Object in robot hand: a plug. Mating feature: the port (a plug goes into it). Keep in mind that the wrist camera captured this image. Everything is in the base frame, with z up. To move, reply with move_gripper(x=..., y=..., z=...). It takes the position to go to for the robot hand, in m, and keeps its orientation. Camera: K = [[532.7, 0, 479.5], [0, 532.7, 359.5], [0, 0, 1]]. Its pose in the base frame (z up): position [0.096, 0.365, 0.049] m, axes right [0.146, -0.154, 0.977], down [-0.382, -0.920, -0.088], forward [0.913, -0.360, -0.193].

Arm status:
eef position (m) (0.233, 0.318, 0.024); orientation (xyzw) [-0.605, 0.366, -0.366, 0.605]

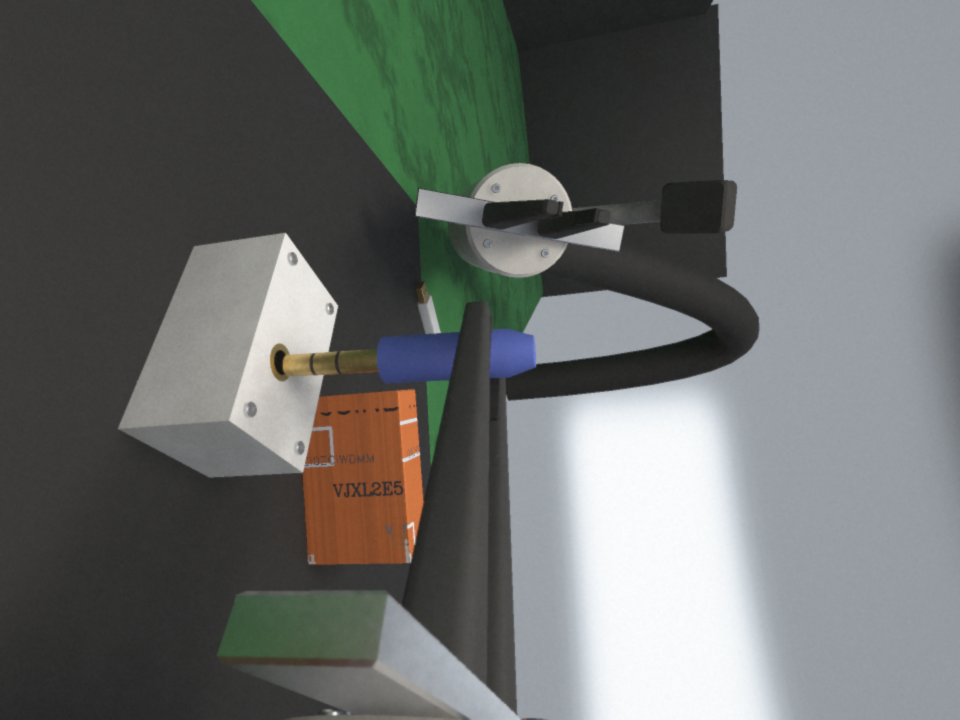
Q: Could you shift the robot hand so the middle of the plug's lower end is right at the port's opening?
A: move_gripper(x=0.232, y=0.320, z=0.024)

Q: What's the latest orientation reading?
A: [-0.605, 0.366, -0.366, 0.605]

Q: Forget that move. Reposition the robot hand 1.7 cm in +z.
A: move_gripper(x=0.233, y=0.318, z=0.041)
